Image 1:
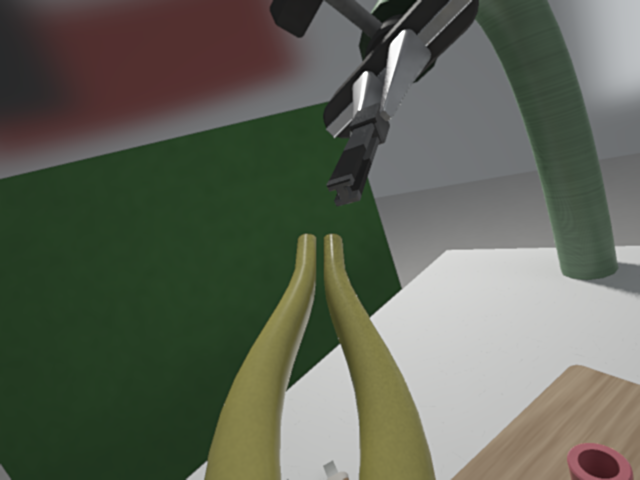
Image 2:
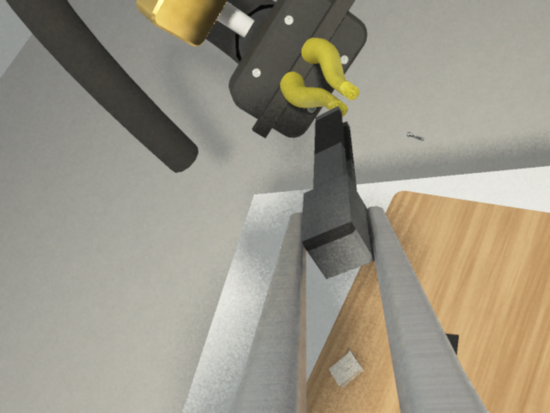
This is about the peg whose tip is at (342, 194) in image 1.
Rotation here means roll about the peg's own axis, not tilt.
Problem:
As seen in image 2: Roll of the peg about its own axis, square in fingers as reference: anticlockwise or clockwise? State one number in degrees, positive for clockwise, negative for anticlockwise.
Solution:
-23
